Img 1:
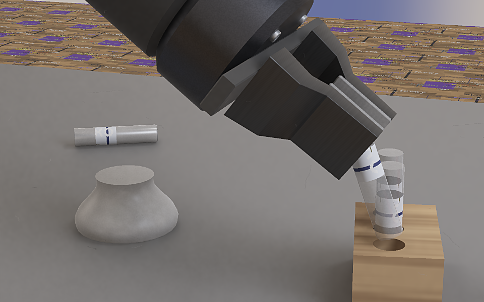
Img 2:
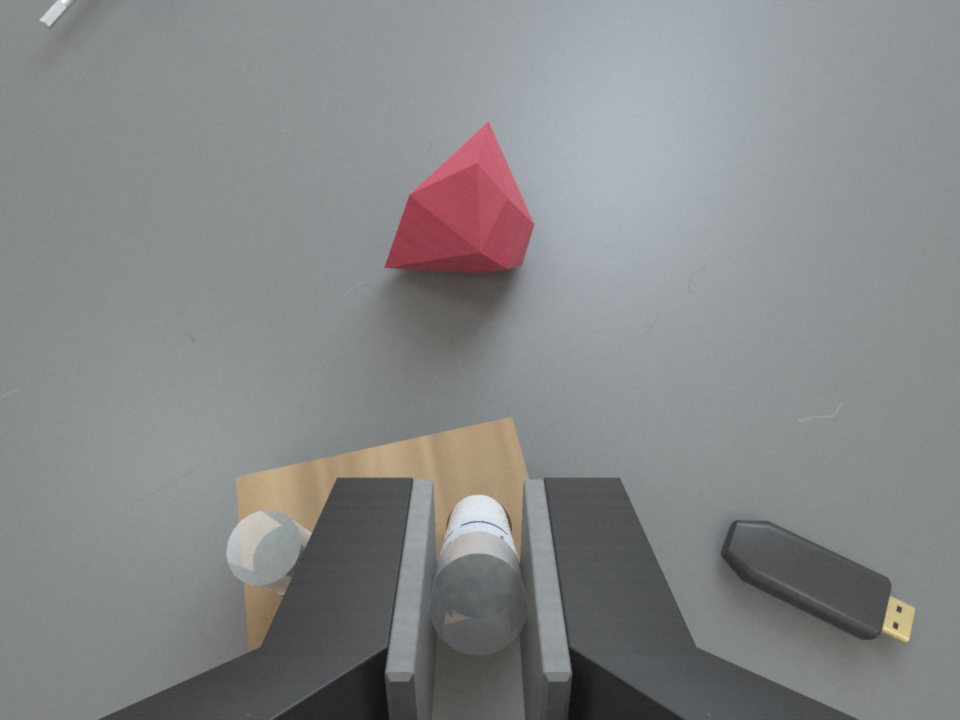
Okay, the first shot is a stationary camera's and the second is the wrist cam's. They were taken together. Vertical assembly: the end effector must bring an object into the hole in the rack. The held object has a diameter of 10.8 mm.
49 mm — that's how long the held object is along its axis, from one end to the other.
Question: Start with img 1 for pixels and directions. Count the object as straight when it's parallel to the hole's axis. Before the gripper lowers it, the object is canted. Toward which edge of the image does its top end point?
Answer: Left
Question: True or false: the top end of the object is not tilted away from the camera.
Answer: False
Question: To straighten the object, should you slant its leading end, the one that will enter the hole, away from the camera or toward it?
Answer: away
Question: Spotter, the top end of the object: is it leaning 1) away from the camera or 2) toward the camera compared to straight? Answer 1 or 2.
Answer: 1
